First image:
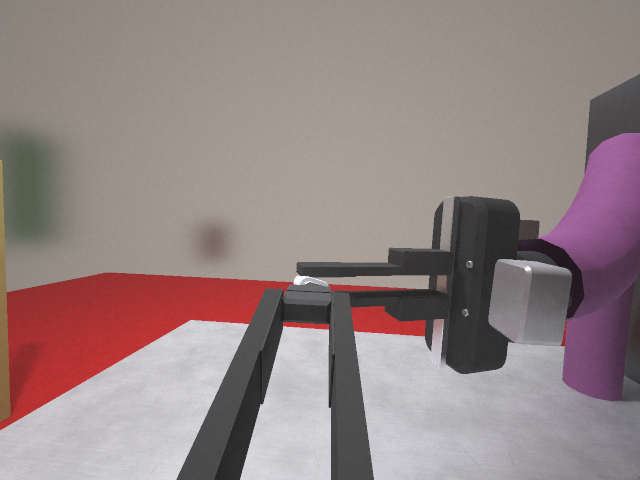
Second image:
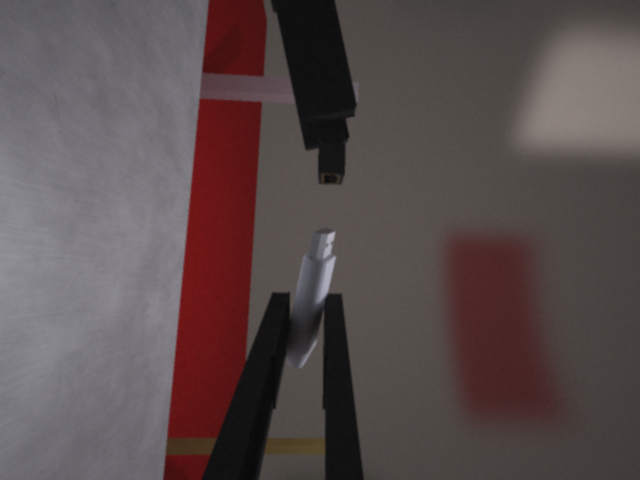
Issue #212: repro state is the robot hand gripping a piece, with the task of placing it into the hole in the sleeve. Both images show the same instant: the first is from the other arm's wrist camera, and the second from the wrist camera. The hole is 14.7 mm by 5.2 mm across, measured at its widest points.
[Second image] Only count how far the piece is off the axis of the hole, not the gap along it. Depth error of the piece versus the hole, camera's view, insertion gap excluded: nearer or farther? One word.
nearer
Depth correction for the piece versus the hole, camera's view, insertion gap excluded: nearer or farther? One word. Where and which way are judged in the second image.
farther
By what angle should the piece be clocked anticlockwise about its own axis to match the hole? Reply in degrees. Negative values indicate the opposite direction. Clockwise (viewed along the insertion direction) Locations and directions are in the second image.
-15
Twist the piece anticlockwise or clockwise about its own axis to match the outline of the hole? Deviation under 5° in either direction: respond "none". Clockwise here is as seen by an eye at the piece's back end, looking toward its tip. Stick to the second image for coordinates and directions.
clockwise
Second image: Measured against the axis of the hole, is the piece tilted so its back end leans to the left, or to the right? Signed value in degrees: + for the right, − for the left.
-11
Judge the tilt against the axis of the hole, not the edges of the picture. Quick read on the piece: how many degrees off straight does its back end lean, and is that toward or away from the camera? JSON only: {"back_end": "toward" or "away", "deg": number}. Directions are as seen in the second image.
{"back_end": "away", "deg": 11}
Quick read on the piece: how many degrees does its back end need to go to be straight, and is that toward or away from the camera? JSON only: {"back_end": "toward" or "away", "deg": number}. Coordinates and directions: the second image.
{"back_end": "toward", "deg": 11}
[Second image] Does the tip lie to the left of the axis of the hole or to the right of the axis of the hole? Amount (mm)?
left, 1 mm
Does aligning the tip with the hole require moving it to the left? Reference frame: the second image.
no
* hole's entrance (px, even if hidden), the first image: (309, 295)
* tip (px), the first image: (317, 288)
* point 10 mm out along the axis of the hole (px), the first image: (310, 289)
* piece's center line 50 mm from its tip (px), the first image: (305, 283)
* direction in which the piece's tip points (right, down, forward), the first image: [0.21, -0.11, -0.97]
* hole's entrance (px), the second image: (330, 179)
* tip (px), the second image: (325, 230)
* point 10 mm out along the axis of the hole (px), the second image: (330, 206)
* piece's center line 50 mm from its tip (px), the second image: (298, 357)
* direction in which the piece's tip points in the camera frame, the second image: [0.21, -0.96, -0.17]
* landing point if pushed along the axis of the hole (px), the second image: (327, 177)
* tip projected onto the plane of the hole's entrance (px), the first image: (316, 298)
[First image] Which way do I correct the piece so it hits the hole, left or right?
left
